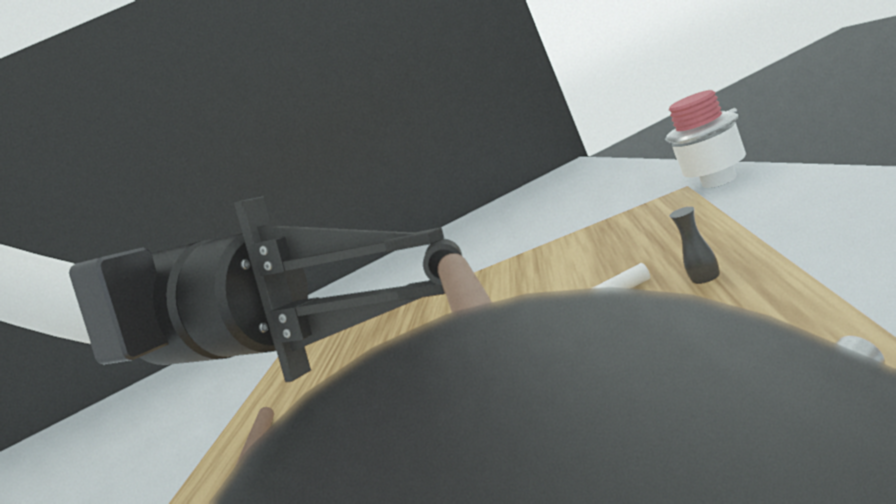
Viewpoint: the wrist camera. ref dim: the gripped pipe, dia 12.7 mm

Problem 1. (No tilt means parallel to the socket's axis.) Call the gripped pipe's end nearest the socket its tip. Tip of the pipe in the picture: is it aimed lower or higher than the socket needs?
higher

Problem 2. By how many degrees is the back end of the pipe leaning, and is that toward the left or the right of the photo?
4°, toward the right.

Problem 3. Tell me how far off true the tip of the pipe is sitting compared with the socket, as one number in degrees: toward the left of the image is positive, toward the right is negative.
4°

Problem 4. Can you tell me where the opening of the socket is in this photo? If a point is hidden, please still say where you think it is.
(443, 264)

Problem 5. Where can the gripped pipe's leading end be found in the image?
(453, 269)

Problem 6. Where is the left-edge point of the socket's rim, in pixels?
(428, 264)

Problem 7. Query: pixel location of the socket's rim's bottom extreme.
(443, 279)

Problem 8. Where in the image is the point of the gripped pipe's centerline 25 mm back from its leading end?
(459, 281)

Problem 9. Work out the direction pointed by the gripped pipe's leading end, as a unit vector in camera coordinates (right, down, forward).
[-0.08, -0.16, 0.98]

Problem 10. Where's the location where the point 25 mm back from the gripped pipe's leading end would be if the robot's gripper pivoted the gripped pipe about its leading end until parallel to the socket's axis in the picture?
(454, 278)

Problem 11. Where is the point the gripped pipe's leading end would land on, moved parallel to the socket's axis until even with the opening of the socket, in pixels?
(453, 264)

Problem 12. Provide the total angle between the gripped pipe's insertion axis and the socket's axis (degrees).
5
